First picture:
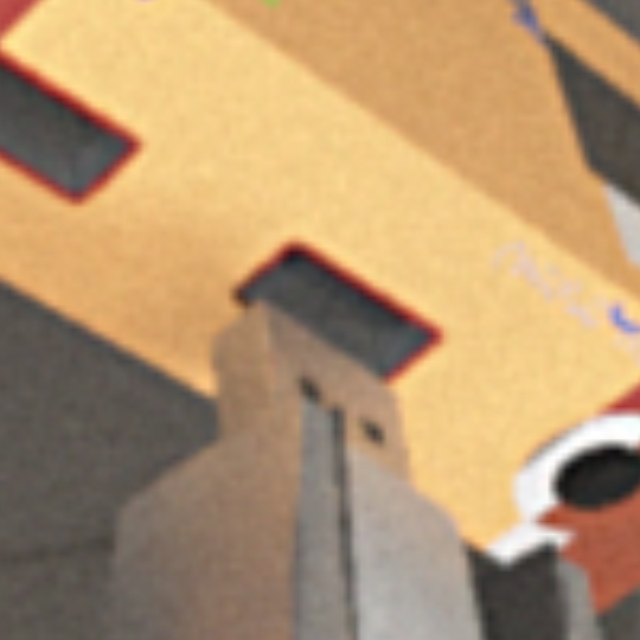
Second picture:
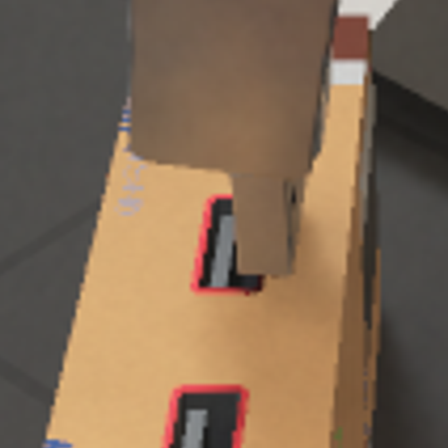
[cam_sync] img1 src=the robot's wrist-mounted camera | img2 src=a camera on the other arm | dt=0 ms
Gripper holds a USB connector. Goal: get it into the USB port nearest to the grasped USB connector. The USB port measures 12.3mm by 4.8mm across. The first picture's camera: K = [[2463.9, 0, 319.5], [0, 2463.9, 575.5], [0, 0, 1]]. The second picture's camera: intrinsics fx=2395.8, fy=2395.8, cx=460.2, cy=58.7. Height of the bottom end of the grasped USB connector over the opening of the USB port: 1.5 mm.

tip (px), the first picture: [304, 365]
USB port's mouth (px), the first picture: [339, 315]
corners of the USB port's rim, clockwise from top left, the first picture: [238, 294], [294, 245], [438, 336], [382, 381]
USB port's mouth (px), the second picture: [234, 243]
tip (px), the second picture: [272, 229]
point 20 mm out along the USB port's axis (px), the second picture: [217, 43]
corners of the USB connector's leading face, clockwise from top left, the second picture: [253, 183], [306, 184], [292, 278], [237, 276]
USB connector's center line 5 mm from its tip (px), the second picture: [269, 183]
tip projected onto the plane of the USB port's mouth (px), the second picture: [273, 243]
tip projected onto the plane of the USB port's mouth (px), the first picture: [301, 347]

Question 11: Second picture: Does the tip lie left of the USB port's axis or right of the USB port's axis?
right

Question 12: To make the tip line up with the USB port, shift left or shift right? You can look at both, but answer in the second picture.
left
